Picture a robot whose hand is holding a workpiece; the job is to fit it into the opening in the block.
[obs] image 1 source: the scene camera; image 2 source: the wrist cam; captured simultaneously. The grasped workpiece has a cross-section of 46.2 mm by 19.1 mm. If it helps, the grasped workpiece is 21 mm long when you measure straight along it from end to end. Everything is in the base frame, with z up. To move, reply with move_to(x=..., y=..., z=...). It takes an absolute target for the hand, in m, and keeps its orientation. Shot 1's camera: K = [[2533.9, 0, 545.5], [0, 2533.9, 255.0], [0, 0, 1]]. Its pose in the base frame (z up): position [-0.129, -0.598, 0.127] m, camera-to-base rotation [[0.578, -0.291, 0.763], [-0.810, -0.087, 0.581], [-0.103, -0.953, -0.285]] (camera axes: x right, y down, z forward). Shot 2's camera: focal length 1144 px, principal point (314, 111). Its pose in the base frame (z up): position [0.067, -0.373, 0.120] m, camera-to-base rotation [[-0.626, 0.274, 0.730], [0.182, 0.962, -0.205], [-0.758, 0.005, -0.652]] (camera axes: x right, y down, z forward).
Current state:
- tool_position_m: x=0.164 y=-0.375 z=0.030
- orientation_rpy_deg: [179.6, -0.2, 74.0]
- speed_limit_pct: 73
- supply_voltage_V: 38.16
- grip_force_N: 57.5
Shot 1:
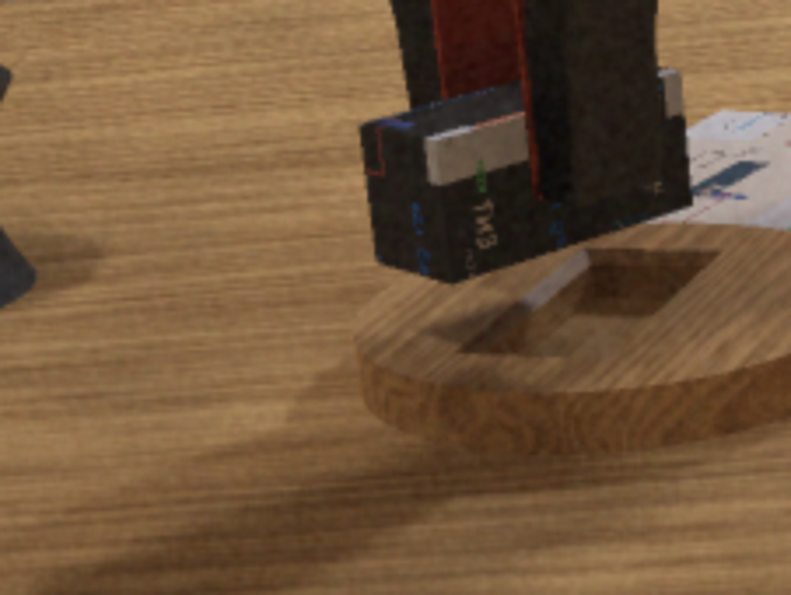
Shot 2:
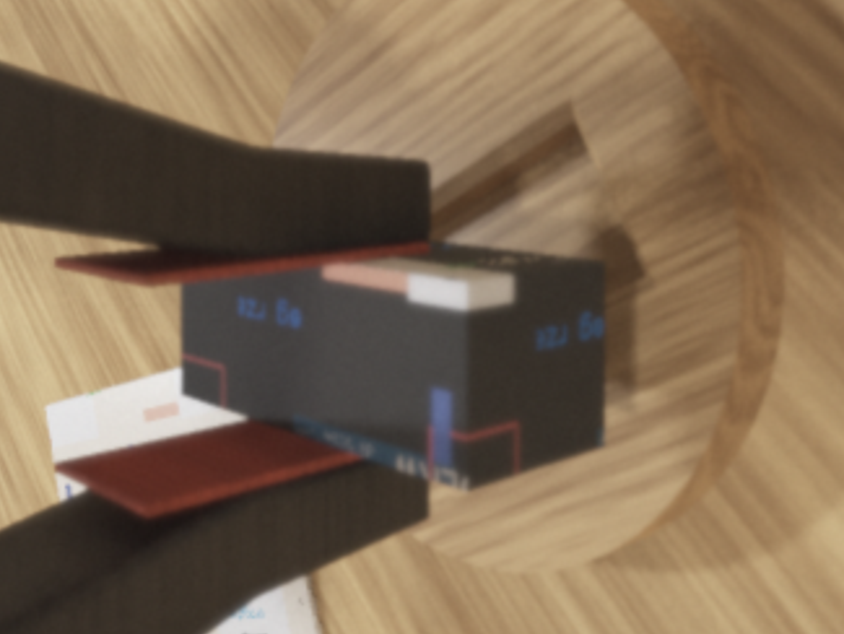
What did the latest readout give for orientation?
[179.6, -0.2, 74.0]
